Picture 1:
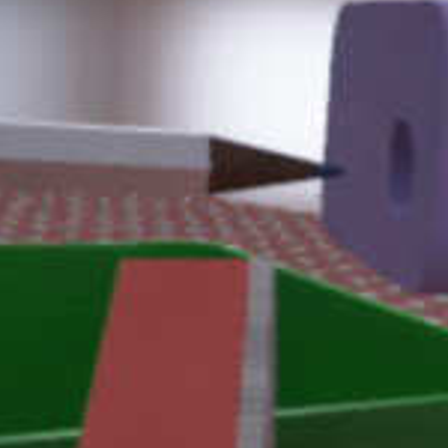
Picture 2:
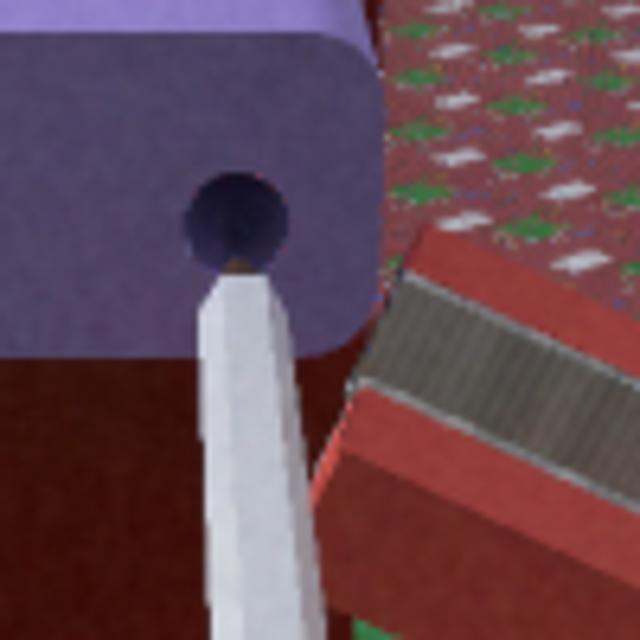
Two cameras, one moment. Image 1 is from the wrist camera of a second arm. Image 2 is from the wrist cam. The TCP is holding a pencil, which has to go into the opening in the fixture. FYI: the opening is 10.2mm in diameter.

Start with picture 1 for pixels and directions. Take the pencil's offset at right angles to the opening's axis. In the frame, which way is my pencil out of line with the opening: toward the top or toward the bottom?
bottom
